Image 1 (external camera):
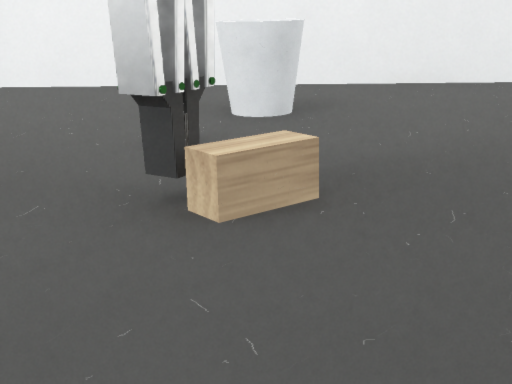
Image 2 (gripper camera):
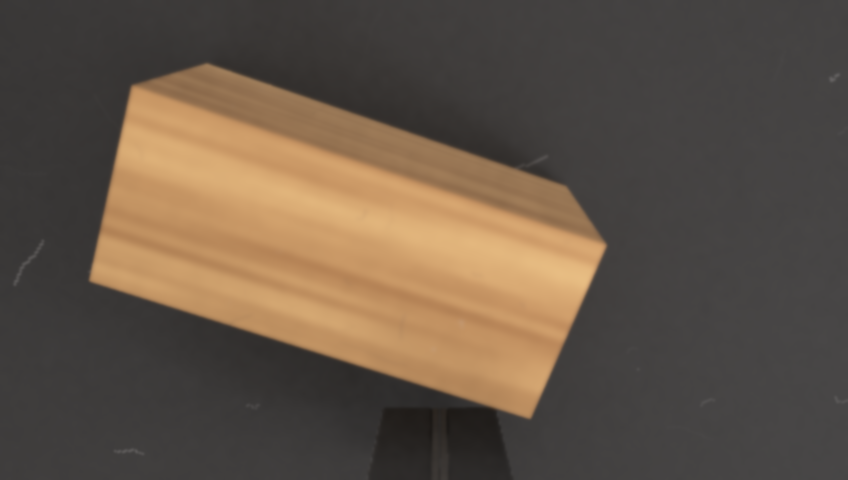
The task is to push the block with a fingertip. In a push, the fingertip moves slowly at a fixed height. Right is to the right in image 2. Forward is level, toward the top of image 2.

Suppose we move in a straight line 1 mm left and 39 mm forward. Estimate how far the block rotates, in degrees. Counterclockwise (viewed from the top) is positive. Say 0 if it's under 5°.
29

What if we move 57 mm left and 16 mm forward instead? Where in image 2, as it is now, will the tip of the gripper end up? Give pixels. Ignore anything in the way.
(125, 385)
